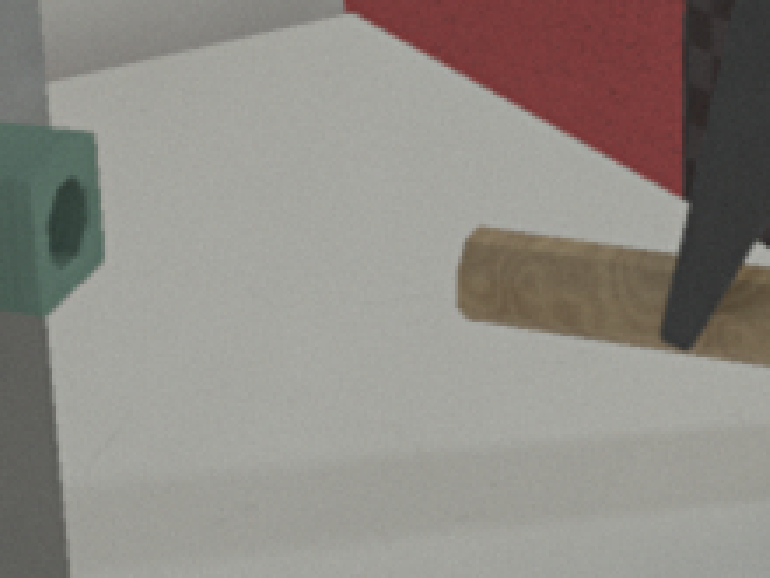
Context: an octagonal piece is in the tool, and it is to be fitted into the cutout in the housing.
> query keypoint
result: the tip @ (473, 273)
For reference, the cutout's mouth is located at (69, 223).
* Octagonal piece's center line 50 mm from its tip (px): (716, 309)
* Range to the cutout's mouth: 59.7 cm
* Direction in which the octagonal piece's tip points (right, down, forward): [-0.91, -0.13, 0.41]
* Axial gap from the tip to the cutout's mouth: 89.0 mm
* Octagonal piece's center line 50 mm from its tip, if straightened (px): (720, 303)
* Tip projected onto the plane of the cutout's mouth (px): (69, 223)

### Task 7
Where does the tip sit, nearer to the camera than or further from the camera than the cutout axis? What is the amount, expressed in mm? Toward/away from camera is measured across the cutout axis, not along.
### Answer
0.0 mm

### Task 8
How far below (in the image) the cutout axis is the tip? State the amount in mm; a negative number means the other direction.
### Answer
0.0
